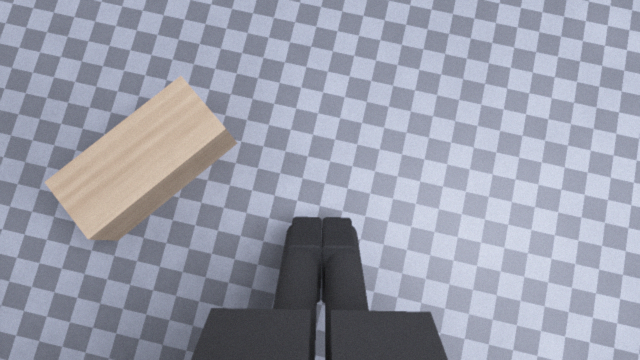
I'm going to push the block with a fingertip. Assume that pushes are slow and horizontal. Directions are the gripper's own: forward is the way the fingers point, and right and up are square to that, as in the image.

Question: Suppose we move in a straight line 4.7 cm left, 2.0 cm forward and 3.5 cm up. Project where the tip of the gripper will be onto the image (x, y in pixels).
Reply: (192, 126)

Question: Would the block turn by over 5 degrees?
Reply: Yes.

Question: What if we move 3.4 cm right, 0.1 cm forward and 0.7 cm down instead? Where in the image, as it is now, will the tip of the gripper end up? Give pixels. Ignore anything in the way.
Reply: (420, 260)
